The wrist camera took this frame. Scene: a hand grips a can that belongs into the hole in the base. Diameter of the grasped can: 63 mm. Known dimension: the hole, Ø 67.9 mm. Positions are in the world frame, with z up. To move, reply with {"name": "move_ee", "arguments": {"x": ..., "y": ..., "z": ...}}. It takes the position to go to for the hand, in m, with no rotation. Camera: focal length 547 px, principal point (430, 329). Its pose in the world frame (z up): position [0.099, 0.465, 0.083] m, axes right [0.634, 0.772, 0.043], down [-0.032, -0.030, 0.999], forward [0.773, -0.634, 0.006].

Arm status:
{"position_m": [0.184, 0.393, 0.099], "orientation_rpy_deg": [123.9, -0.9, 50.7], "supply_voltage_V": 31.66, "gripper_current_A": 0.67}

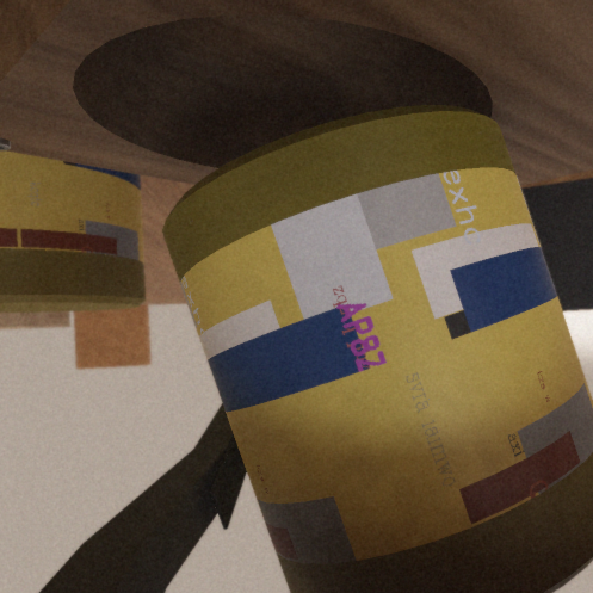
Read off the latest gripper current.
0.67 A
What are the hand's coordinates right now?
[0.184, 0.393, 0.099]
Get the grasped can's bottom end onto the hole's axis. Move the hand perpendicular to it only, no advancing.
{"name": "move_ee", "arguments": {"x": 0.177, "y": 0.392, "z": 0.099}}
